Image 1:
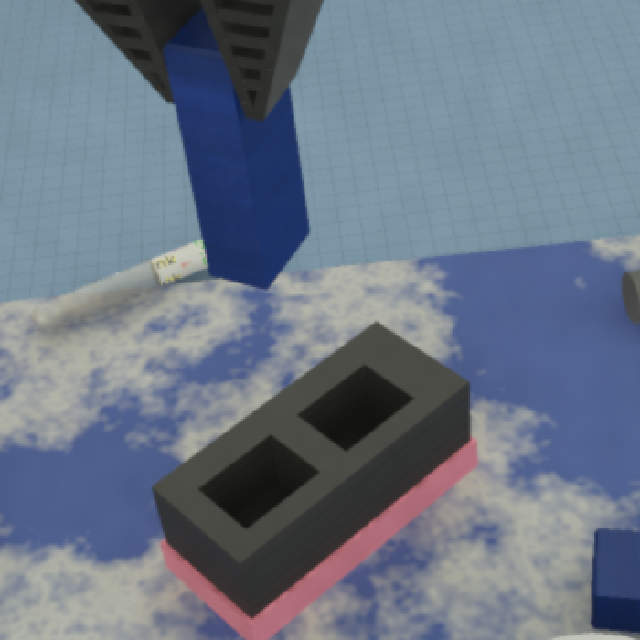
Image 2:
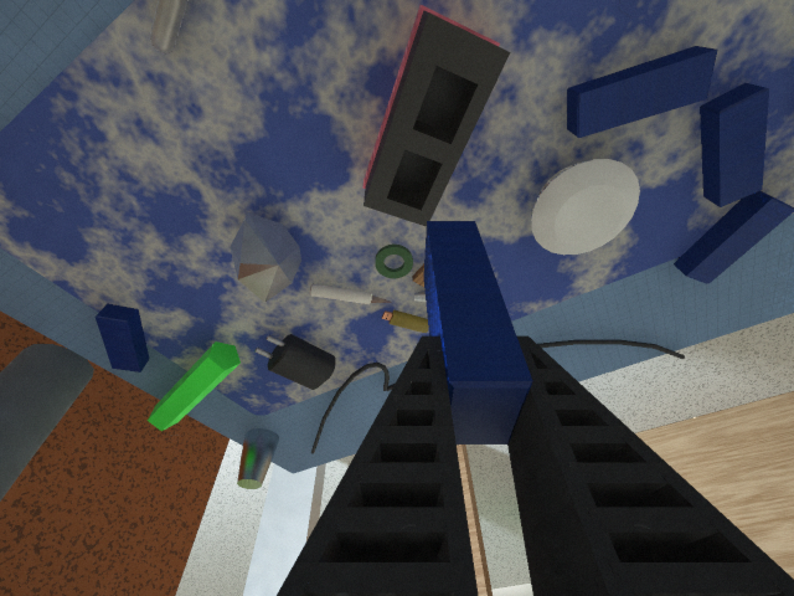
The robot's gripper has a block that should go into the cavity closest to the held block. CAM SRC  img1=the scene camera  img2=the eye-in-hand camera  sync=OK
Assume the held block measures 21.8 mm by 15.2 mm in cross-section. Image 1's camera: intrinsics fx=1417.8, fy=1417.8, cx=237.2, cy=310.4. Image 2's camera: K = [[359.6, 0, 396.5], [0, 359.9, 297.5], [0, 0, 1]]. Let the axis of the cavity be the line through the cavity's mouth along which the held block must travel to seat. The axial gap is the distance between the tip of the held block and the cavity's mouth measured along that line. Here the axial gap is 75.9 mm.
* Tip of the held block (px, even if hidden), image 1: (260, 256)
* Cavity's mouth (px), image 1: (258, 480)
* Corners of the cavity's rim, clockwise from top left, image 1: (197, 489), (270, 434), (320, 472), (246, 529)
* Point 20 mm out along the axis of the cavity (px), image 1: (249, 431)
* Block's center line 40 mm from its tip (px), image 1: (236, 114)
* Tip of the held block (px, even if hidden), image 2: (447, 249)
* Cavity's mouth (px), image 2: (413, 181)
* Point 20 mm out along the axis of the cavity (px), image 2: (416, 198)
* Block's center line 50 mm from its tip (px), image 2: (472, 367)
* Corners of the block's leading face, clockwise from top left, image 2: (429, 222), (471, 222), (464, 274), (425, 274)
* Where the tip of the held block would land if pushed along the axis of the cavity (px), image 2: (427, 166)
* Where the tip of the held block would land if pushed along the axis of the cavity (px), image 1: (293, 467)
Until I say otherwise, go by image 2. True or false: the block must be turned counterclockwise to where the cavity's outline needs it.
False
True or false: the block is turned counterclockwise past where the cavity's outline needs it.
True
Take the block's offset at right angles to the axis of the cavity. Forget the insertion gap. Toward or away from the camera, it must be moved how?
Away from the camera
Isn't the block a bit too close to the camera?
Yes
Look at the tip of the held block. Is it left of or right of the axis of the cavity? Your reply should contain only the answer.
Right
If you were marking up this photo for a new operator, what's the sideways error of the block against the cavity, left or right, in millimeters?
Right, 8.1 mm
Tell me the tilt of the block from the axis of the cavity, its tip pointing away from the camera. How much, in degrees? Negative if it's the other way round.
1
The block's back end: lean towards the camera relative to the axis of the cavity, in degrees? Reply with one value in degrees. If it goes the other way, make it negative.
1
